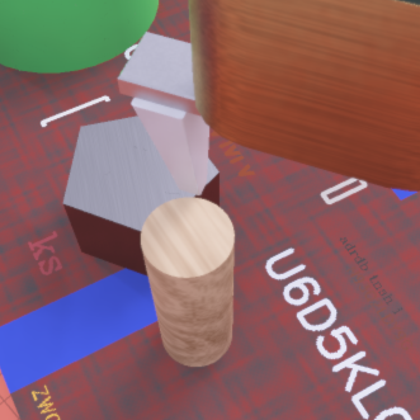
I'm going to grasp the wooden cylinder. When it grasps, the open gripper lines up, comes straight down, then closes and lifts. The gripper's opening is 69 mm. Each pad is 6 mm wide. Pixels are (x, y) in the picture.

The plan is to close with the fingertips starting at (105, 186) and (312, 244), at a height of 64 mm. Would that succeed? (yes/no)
no
